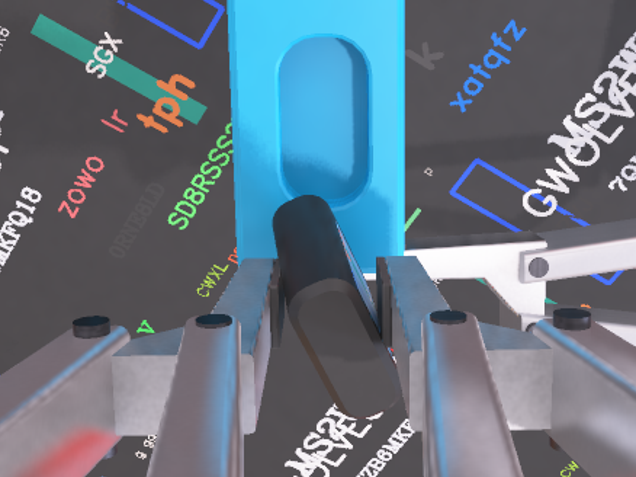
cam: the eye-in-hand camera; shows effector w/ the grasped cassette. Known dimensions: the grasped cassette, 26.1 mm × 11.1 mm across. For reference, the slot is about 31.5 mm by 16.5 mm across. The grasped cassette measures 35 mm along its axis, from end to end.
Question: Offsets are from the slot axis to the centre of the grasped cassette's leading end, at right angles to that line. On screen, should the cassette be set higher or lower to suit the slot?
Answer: higher

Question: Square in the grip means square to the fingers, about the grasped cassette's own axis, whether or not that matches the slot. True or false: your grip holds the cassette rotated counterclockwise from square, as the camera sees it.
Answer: True

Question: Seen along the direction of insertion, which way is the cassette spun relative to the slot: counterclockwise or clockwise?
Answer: It's spun counterclockwise.

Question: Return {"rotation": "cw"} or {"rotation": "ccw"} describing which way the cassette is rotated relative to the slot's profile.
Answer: {"rotation": "ccw"}

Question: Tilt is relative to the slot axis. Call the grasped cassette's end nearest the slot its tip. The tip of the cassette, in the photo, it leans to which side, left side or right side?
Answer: left

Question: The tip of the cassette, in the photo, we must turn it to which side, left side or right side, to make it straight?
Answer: right

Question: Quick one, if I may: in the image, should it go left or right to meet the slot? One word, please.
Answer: right

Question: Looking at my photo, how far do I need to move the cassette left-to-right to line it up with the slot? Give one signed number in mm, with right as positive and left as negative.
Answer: +0.6 mm

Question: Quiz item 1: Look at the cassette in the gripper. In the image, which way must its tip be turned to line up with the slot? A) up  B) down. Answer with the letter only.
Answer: B

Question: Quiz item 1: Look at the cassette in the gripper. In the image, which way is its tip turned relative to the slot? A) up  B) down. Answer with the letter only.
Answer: A

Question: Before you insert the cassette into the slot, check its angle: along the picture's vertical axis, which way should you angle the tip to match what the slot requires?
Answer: Down
